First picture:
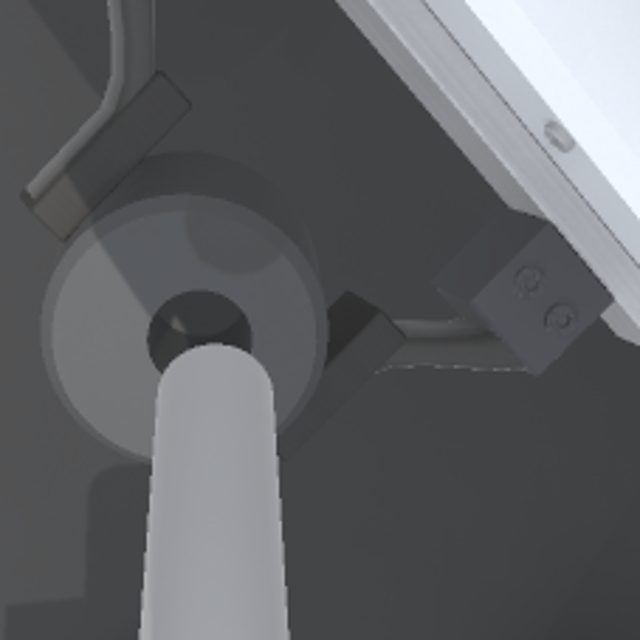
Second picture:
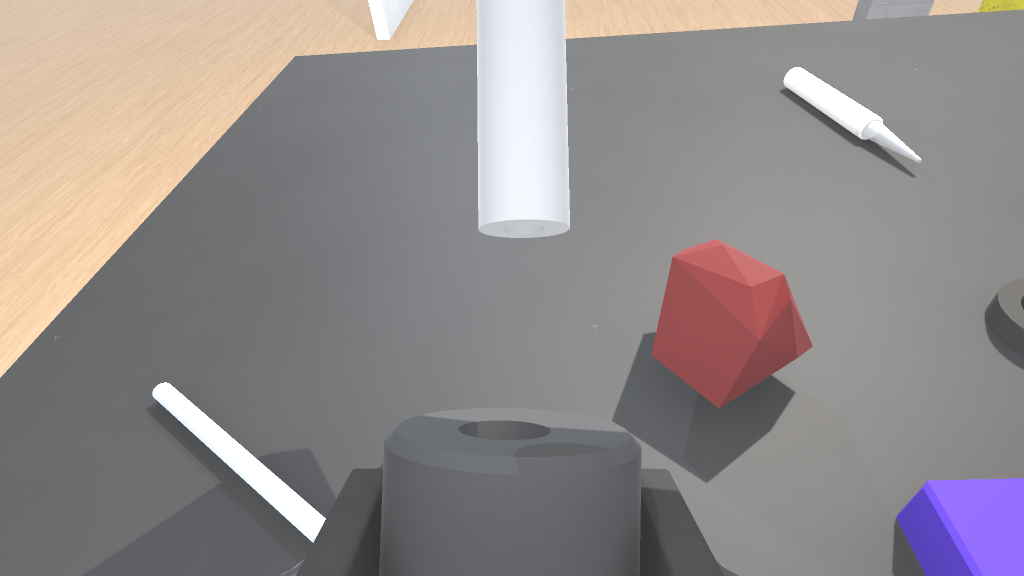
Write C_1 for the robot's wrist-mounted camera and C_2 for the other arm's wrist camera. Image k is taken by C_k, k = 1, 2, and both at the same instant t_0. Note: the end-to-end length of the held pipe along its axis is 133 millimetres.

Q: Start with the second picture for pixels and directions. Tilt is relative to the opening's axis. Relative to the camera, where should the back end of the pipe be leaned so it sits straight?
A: Toward the camera
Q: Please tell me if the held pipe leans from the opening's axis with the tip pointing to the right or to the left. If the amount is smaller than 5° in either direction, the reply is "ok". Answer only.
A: ok
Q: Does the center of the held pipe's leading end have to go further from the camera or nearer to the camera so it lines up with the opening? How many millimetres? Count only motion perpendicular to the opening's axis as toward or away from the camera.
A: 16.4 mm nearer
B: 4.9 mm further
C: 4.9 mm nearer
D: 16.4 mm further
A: B
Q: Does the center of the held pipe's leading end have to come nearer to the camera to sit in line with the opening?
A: no
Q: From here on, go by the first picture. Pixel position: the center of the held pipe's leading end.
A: (215, 397)
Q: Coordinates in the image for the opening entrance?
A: (199, 341)
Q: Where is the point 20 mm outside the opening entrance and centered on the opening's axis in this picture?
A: (198, 397)
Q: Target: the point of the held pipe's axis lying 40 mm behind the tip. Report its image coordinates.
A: (214, 578)
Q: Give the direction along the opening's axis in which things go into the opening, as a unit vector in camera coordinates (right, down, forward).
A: [0.01, -0.51, 0.86]
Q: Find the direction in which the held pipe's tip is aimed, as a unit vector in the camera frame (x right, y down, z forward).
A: [0.01, -0.56, 0.83]
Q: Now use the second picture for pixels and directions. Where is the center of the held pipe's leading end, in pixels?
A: (524, 229)
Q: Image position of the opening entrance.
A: (504, 429)
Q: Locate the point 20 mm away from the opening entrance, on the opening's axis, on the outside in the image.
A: (508, 304)
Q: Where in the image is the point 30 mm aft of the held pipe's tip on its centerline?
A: (521, 43)
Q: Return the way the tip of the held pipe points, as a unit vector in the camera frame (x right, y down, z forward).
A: [0.01, 1.00, -0.09]
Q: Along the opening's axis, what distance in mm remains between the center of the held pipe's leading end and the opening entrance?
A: 31.5 mm
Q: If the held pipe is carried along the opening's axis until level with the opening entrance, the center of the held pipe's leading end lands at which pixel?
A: (518, 436)
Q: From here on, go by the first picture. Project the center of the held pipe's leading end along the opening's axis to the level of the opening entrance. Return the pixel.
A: (214, 307)
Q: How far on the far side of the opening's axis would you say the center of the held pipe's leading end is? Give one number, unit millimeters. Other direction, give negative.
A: -5.0
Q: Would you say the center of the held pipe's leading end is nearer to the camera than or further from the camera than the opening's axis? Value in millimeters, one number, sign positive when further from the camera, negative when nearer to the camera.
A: -5.0
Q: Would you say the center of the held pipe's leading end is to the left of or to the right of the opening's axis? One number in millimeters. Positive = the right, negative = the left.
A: 2.1
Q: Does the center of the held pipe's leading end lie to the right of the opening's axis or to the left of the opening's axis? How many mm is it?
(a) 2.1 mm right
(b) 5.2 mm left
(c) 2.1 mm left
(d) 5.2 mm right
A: a
